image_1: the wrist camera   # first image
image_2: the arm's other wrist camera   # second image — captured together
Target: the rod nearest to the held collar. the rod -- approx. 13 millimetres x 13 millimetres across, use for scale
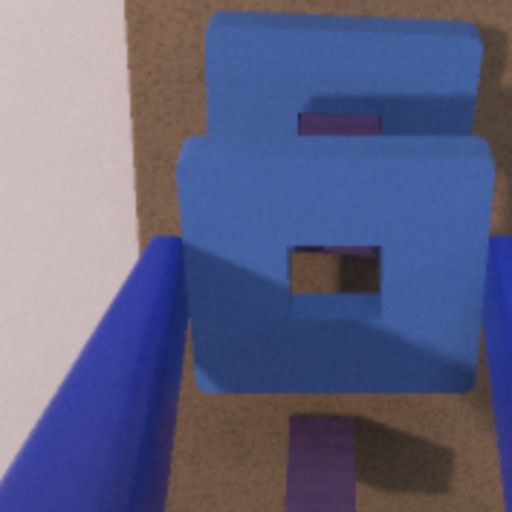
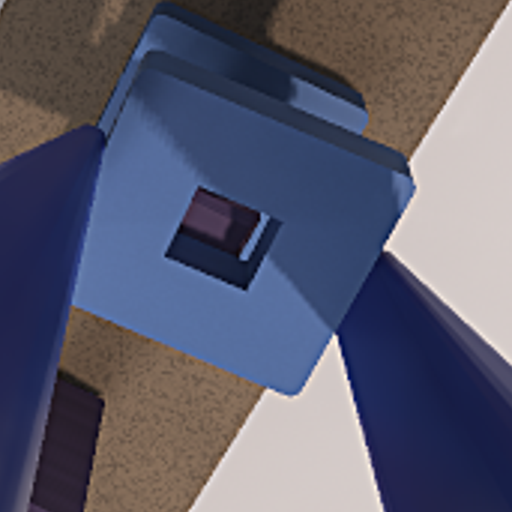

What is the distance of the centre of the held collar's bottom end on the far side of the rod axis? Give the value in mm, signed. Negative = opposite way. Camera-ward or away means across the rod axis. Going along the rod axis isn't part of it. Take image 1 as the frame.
6.1

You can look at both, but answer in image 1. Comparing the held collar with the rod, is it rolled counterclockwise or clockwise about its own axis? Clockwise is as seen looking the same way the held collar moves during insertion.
Counterclockwise

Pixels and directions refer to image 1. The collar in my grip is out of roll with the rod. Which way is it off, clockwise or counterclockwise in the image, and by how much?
Counterclockwise, by 3°.

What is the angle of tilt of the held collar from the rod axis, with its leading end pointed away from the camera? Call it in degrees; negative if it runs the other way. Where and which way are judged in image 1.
0
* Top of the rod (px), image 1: (338, 224)
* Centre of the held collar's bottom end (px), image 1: (335, 258)
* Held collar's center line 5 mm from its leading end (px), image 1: (335, 279)
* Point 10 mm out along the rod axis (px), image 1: (338, 267)
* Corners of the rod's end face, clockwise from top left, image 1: (304, 194), (376, 197), (371, 254), (302, 251)
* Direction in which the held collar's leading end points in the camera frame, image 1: [0.00, -0.49, 0.87]
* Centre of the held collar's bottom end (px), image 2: (224, 211)
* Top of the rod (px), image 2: (206, 238)
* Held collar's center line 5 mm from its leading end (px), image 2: (223, 234)
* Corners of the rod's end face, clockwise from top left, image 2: (191, 200), (250, 228), (221, 276), (163, 249)
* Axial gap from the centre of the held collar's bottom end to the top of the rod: 0.3 mm
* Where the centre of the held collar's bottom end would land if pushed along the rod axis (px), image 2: (224, 210)
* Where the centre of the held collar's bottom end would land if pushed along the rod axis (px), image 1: (335, 257)

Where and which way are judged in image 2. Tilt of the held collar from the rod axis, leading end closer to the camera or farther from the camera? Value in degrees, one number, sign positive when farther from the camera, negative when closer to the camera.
0

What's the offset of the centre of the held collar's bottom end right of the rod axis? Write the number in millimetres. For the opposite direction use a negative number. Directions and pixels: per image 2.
2.5
